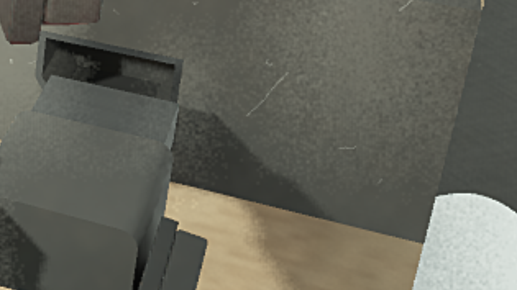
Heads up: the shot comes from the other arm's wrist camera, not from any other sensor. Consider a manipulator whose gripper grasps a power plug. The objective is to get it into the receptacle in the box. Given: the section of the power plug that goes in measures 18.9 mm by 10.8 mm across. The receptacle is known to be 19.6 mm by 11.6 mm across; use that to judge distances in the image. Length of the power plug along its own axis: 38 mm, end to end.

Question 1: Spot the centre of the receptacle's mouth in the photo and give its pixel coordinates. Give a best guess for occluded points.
(105,83)
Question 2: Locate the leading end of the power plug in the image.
(110,119)
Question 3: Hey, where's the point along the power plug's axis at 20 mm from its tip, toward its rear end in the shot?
(80,185)
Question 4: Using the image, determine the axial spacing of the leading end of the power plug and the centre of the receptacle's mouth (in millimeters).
6.2
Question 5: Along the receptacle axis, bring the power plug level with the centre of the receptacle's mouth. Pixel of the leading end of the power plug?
(118,100)
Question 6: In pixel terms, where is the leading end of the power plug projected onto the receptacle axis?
(96,101)
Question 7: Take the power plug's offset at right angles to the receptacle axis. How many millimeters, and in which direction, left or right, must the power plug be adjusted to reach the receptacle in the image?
2.8 mm, left
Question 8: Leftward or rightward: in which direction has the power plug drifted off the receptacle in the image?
Rightward
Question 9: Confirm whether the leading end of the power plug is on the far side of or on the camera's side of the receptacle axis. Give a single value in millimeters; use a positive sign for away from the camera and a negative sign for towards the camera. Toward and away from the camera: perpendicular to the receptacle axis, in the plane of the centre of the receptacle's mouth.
1.9
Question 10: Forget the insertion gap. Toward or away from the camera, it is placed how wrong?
Too far away from the camera
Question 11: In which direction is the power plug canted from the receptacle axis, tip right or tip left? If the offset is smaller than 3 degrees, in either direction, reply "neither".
neither
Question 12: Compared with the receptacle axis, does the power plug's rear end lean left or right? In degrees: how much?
0.3 degrees left
